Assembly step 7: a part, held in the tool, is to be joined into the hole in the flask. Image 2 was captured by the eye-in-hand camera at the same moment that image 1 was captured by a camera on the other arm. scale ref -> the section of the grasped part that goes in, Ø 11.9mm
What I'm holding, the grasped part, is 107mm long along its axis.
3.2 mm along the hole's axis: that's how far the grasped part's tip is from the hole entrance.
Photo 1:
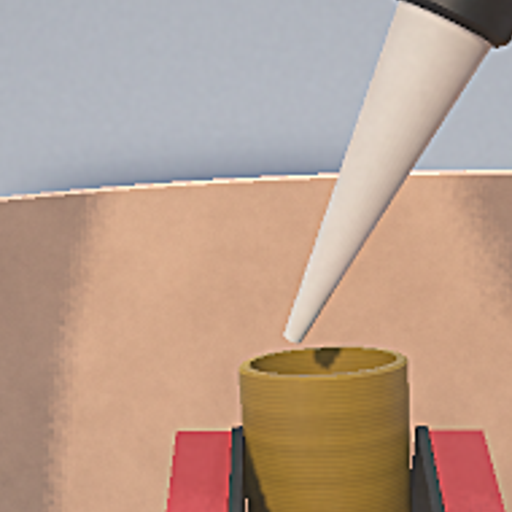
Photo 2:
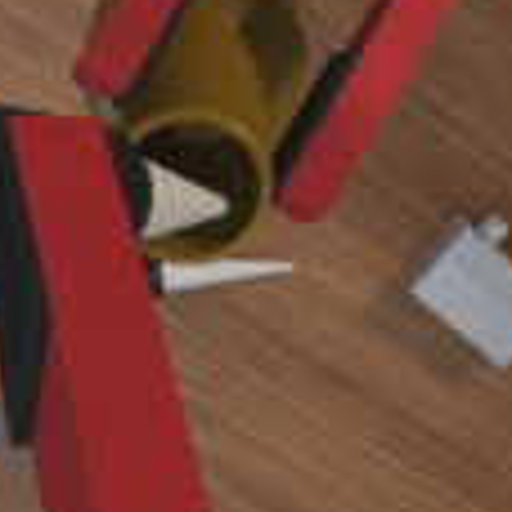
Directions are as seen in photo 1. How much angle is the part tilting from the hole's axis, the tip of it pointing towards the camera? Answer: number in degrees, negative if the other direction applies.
-9.7

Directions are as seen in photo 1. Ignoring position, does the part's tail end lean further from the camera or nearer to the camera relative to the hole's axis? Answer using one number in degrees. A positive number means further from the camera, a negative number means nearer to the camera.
-9.7

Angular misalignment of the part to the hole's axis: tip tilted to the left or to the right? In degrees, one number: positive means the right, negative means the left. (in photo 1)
-27.8

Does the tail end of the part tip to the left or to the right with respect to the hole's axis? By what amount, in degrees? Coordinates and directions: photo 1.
27.8 degrees right

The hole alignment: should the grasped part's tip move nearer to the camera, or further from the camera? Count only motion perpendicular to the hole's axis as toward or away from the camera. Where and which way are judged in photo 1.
further

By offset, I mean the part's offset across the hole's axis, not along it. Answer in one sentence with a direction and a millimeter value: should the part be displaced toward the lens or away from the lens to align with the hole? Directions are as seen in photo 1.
It should be displaced 1.5 mm away from the lens.

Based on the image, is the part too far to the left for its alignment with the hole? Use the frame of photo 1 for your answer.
Yes

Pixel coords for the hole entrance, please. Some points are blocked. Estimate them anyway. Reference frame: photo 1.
[322, 360]

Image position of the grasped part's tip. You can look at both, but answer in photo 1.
[292, 338]

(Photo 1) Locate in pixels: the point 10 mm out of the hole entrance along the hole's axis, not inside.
[318, 281]

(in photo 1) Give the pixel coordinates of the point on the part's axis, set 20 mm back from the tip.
[362, 195]

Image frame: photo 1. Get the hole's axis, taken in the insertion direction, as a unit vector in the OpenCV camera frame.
[0.06, 0.96, 0.27]

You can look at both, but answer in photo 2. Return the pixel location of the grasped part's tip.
[217, 206]

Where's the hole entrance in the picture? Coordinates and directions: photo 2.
[188, 190]

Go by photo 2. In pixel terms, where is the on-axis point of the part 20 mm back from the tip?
[164, 201]

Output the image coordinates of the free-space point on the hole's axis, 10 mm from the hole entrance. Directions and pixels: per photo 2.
[185, 220]

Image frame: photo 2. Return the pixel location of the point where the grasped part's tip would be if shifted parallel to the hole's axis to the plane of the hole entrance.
[218, 196]

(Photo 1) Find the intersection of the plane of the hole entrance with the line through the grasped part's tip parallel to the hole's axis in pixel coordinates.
[293, 363]
